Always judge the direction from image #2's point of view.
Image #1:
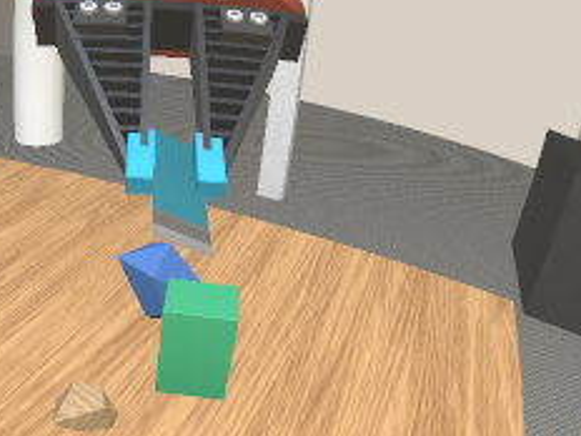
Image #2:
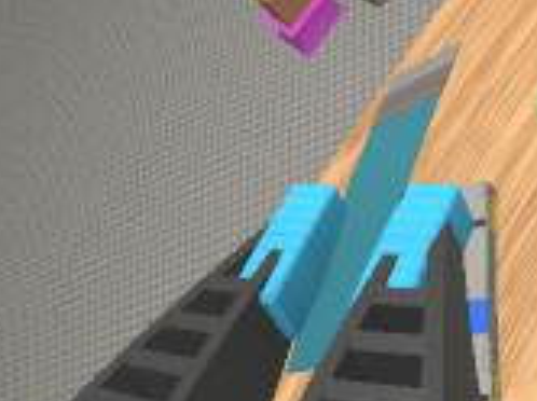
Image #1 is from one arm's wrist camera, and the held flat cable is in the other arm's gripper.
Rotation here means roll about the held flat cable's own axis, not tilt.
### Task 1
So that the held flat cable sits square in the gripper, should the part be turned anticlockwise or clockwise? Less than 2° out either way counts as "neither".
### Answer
clockwise
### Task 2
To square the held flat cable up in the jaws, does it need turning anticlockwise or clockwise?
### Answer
clockwise
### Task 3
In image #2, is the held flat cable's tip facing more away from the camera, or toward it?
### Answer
away
